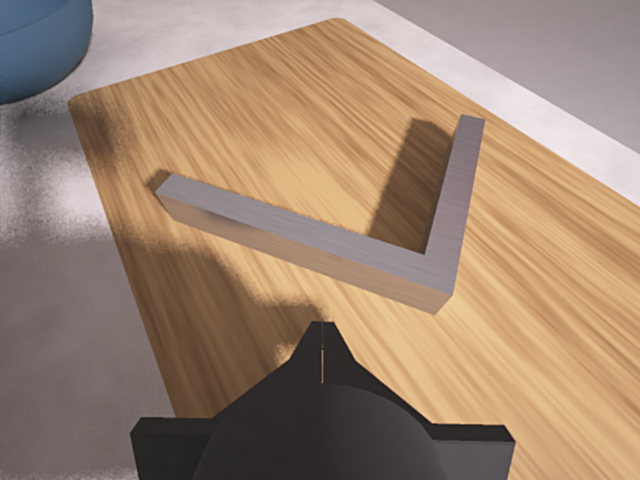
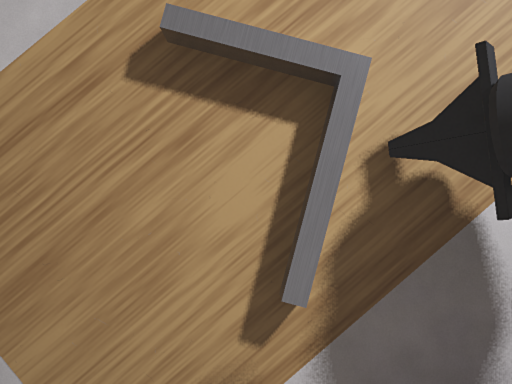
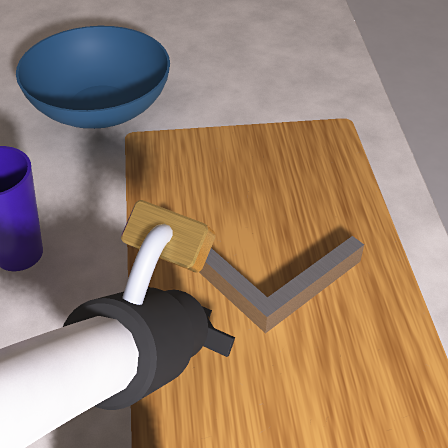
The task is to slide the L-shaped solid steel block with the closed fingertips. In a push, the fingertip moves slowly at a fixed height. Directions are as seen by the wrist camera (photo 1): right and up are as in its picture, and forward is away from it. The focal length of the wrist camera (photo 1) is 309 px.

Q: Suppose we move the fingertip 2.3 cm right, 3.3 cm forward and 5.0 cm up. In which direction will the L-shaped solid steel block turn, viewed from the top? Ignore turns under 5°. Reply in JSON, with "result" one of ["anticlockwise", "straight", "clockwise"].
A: {"result": "straight"}

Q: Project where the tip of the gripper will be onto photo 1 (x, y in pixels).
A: (364, 221)

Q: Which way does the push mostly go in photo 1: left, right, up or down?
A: up

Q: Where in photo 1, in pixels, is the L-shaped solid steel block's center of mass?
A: (366, 218)

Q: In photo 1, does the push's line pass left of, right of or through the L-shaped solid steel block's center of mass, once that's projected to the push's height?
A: Through it

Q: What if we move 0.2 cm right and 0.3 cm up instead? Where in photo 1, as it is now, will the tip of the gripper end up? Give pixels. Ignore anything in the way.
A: (326, 322)
